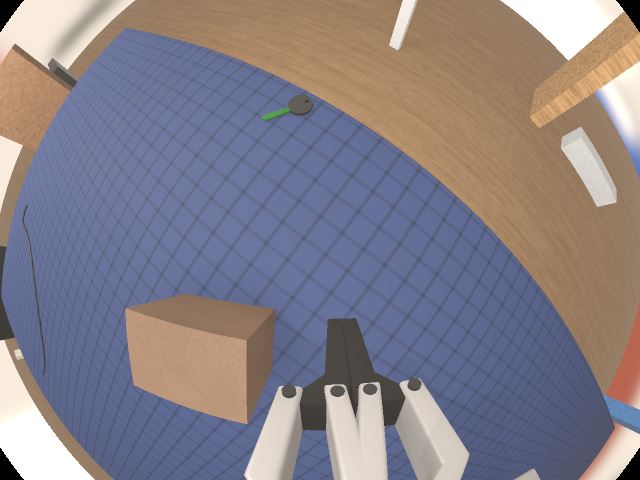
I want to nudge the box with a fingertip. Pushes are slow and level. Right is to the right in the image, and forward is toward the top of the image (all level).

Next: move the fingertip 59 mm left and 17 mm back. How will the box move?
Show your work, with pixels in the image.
The push goes from (341, 332) to (230, 358).
In the image, it goes mostly left.
The center of mass is at (206, 347). Projected to the push's height, it's at (184, 364).
The push's line passes through the center of mass.
Pushing left, through the center of mass, slides it with almost no turn.
Answer: It slides along with almost no turn.
